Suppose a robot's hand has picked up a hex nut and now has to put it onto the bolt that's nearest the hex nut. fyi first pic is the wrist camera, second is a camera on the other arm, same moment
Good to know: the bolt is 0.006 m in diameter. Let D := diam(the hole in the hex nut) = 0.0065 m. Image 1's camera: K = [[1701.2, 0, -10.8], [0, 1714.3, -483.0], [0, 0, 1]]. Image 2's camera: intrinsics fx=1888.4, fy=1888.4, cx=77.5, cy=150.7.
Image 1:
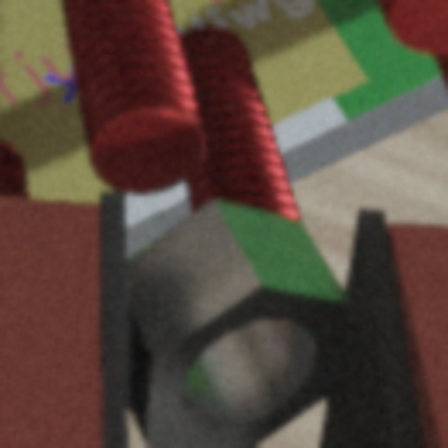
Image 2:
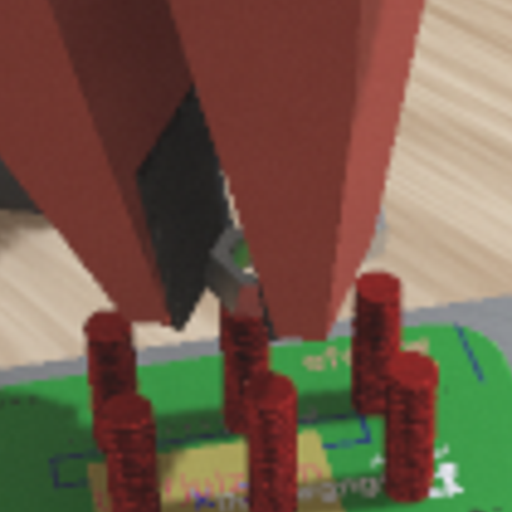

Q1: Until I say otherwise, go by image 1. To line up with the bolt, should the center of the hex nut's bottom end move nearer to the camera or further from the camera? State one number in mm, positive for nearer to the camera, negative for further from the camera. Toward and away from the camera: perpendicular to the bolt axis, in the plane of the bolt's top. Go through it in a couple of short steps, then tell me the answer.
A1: Image 1: leading end at [201, 283], bolt at [148, 155]
Image 2: leading end at [249, 287], bolt at [243, 304]
Let g be the gap along the axis, d the offset away from image 1's camera, and s the offset to the right in image 1
s ≈ 1.1 mm
In image 1 it looks 5.9 mm out along the axis: 0.74 g + 0.67 d - 0.01 s = 5.9
In image 2 it looks 1.8 mm out along the axis: 0.76 g - 0.65 d - 0.08 s = 1.8
Solving: g = 5.2 mm, d = 3.1 mm
Answer: +3.1
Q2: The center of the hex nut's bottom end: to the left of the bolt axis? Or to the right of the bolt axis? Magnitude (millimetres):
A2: 1.1 mm right
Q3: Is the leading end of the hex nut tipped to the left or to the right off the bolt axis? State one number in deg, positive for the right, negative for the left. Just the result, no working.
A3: -13
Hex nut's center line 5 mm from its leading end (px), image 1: [248, 373]
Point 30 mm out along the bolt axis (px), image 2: [237, 93]
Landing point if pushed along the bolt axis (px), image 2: [250, 322]
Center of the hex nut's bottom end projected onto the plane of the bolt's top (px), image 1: [180, 194]
